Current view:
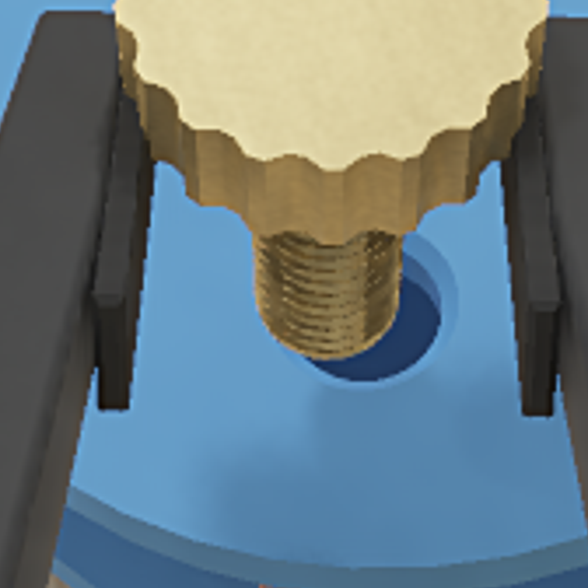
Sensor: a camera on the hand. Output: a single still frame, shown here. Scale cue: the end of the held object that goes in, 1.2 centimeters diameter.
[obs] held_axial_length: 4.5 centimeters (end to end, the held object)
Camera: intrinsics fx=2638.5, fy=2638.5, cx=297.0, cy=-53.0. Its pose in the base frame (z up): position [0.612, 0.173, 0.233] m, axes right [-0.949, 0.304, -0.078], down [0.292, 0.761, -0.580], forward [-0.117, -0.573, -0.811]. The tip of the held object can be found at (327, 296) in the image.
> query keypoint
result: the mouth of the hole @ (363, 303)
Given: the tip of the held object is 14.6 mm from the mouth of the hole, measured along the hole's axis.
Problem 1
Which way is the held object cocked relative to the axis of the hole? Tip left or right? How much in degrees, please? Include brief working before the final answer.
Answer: Tip at (327, 296)
30 mm back along its center line: (329, 101)
If it were straight, that would be at (298, 96)
The difference has a component of 30.6 px right
At about 14.1 px/mm, that's 30.6 / 14.1 = 2.2 mm
Its rear end leans asin(2.2 / 30) = 4° that way, so its tip points left
Answer: 4° left

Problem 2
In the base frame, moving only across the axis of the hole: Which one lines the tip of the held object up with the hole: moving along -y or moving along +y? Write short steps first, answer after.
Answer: Move right ≈ 2.9 mm, along [-0.98, 0.20, 0.00]
Move farther from the camera ≈ 6.7 mm, along [-0.20, -0.98, 0.00]
y: 2.9 × 0.2 + 6.7 × -0.98 = -6.0 mm
Answer: -y

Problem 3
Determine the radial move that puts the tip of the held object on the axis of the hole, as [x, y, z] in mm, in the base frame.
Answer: [-4.2, -5.9, 0.0]

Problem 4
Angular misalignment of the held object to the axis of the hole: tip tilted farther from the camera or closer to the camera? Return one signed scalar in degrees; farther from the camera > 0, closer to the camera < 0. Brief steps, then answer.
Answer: Tip at (327, 296)
30 mm back along its center line: (329, 101)
If it were straight, that would be at (298, 96)
The difference has a component of 8.4 px closer to the camera
At about 11.91 px/mm, that's 8.4 / 11.91 = 0.7 mm
Its rear end leans asin(0.7 / 30) = 1° that way, so its tip points farther from the camera
Answer: 1

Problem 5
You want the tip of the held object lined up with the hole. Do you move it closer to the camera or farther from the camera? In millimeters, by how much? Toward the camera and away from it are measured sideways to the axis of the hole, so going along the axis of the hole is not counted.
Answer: 6.7 mm farther

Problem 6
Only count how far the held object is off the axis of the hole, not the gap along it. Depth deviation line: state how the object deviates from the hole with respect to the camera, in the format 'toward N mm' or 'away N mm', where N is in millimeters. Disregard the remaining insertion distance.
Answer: toward 6.7 mm
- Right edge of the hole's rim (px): (440, 292)
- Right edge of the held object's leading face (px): (398, 288)
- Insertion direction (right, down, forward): [0.08, 0.58, 0.81]
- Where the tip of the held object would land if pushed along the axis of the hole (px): (339, 377)
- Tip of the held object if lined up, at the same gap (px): (353, 219)
